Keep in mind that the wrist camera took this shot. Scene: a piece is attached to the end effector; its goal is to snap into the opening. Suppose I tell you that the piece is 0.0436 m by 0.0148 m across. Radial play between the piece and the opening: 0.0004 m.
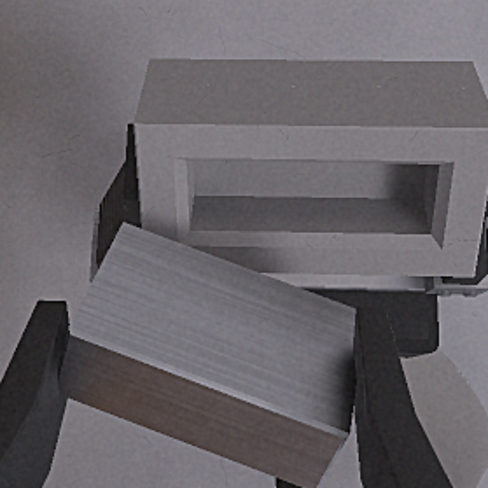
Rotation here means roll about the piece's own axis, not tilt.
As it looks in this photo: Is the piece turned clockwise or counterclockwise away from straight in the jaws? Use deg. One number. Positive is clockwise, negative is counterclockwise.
17
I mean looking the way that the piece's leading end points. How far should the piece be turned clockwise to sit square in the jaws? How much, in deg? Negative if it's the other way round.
-17
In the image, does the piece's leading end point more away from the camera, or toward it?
away
